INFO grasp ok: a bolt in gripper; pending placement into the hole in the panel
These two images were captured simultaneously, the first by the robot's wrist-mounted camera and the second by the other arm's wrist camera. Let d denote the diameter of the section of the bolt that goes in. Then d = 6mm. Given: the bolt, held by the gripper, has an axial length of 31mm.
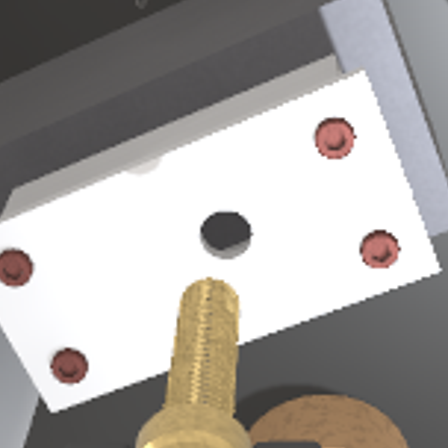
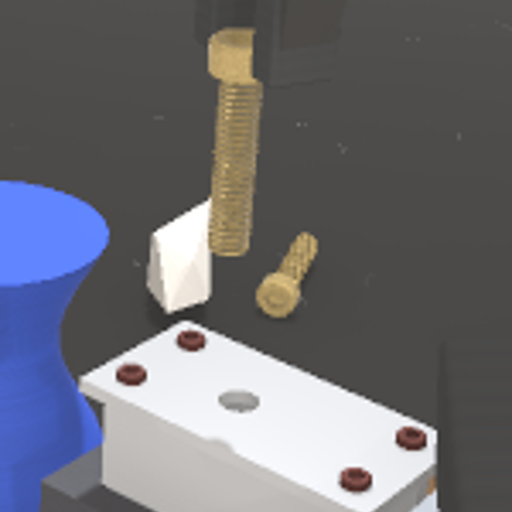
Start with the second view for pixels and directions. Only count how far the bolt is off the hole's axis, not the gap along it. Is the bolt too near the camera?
Yes
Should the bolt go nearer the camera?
No
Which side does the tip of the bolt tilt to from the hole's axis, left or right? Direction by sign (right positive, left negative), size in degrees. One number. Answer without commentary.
0
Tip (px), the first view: (210, 303)
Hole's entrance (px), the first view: (226, 235)
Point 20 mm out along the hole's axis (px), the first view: (218, 313)
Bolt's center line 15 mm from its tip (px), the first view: (201, 382)
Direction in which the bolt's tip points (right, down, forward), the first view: [0.06, -0.53, 0.85]
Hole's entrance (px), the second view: (239, 401)
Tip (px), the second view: (227, 247)
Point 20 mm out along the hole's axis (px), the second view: (249, 282)
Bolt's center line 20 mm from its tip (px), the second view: (238, 114)
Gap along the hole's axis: 26.6 mm
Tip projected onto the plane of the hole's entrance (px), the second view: (214, 408)
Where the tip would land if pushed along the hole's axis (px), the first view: (221, 199)
